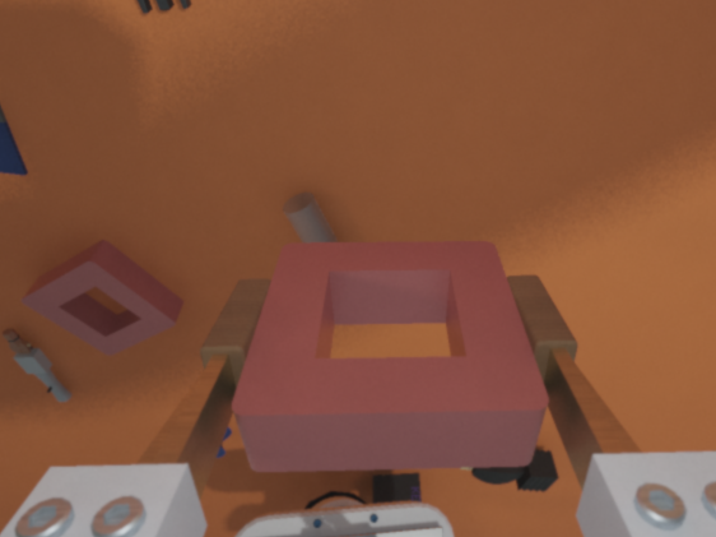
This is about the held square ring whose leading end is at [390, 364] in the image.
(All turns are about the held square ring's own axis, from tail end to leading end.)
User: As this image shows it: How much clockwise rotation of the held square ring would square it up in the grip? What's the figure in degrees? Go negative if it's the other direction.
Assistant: 0.0
